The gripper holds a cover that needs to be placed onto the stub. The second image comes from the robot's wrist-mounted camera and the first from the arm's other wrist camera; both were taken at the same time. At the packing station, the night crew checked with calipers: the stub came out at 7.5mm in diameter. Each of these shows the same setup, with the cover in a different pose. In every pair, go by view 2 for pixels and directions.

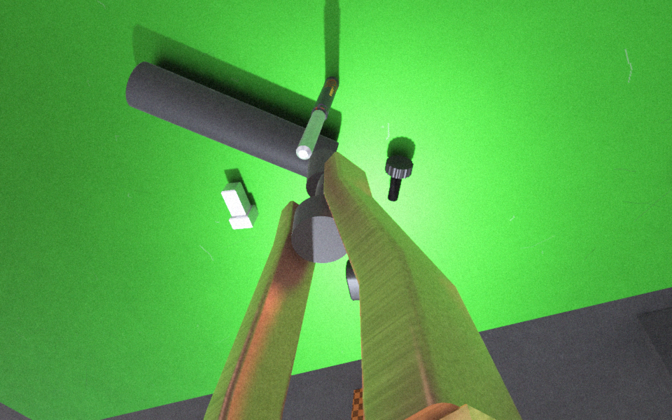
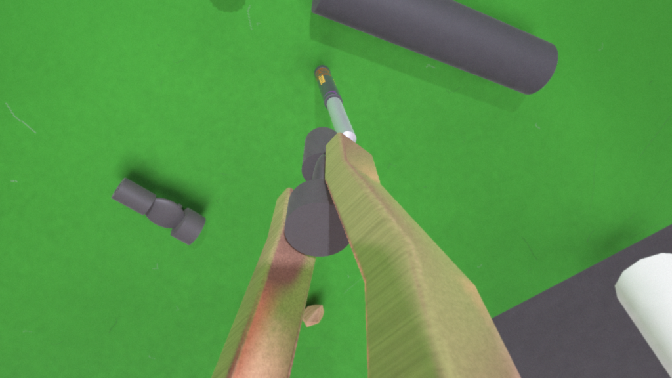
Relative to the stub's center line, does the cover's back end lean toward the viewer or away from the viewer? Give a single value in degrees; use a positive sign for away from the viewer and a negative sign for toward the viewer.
0
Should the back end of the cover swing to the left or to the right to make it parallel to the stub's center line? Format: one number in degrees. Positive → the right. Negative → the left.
8
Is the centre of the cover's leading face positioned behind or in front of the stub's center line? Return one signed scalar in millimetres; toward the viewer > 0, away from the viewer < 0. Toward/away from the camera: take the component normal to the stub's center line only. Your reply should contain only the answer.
4.6
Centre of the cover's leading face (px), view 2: (323, 143)

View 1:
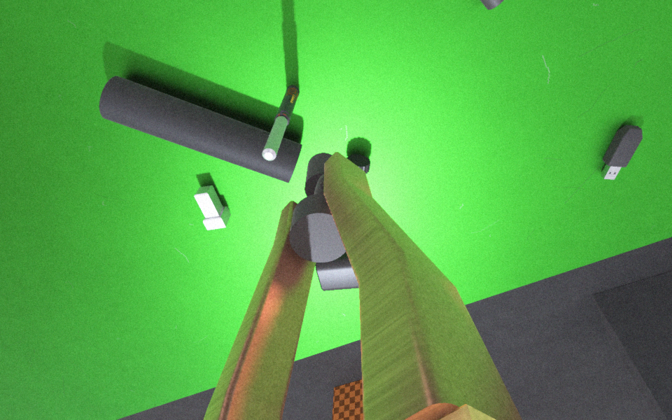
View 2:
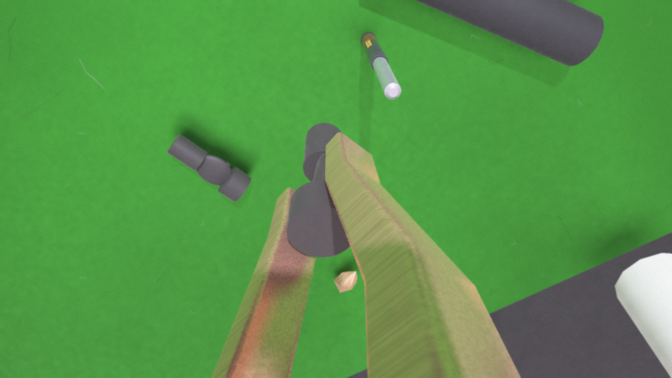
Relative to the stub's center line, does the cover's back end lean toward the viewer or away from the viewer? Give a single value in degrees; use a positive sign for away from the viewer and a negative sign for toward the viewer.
4
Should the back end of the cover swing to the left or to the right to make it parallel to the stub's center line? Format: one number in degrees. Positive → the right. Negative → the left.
4
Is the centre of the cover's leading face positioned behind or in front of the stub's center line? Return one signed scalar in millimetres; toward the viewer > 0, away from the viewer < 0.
-0.9
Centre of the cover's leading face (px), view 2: (324, 138)

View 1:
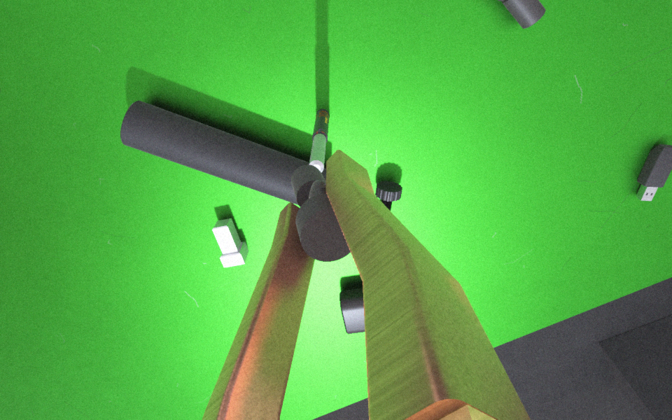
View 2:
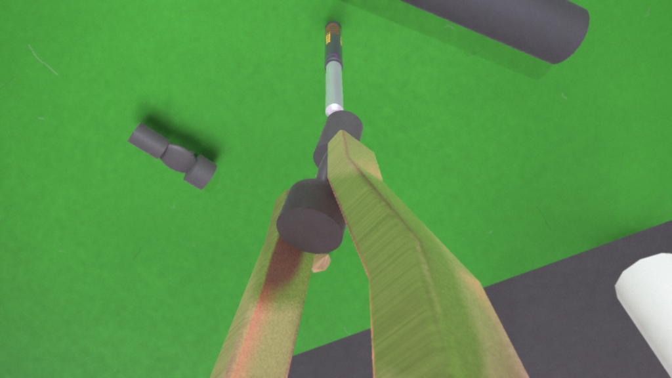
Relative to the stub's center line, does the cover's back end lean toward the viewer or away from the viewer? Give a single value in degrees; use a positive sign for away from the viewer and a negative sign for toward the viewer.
4
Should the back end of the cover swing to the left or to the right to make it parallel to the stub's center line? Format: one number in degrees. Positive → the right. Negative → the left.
13
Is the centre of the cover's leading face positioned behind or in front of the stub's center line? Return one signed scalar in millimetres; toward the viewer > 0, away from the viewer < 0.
0.9
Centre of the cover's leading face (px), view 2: (344, 125)
